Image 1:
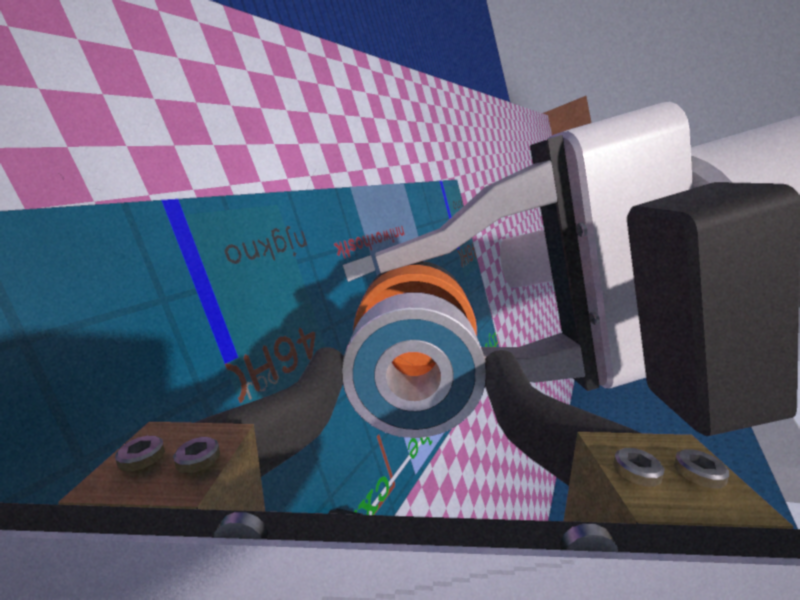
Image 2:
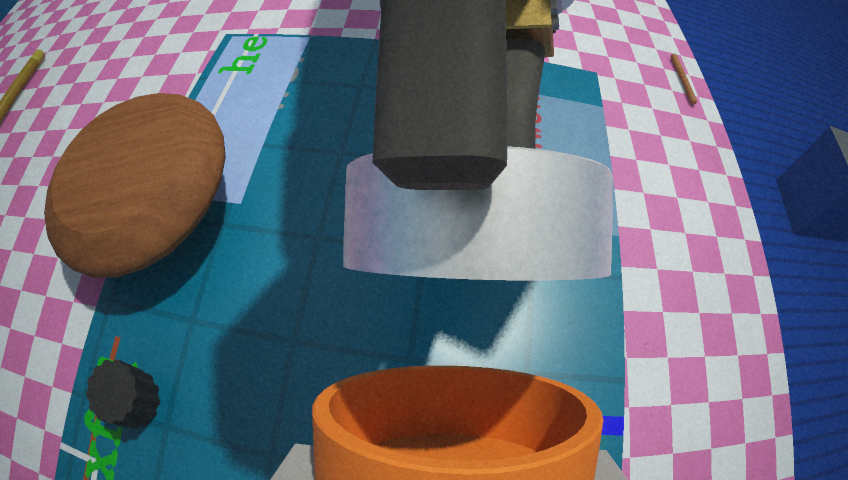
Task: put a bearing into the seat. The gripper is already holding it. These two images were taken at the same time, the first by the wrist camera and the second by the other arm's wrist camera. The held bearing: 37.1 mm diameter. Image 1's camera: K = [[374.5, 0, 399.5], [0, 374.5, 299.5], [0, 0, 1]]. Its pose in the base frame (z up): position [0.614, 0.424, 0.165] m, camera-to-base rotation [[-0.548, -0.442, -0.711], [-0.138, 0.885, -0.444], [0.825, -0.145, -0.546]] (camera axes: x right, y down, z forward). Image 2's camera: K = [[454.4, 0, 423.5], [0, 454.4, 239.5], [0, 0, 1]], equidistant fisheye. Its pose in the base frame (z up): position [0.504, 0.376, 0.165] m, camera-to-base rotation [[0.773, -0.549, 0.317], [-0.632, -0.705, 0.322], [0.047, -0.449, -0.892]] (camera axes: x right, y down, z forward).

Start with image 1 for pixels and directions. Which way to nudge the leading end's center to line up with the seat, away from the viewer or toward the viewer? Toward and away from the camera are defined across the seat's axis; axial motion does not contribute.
away
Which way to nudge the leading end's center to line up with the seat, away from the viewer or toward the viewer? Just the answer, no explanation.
away
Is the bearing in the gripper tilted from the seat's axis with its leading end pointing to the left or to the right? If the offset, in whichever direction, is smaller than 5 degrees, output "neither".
neither
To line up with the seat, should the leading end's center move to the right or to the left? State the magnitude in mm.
right, 0.2 mm
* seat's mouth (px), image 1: (414,334)
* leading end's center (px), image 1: (413,354)
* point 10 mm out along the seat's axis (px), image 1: (414,346)
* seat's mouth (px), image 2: (458,402)
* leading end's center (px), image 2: (476,269)
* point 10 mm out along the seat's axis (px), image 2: (461,337)
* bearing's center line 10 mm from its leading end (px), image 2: (478,197)
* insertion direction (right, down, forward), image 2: [-0.03, 1.00, 0.00]
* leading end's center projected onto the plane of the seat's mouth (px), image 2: (470,403)
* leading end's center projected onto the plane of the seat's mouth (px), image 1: (414,329)
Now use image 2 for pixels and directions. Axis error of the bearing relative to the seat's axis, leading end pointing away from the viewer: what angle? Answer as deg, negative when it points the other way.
0
